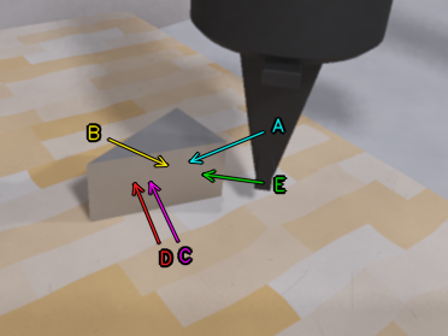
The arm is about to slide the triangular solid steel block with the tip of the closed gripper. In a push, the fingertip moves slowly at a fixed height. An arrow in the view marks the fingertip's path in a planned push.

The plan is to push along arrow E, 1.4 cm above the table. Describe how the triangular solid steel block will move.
It slides along with almost no turn.
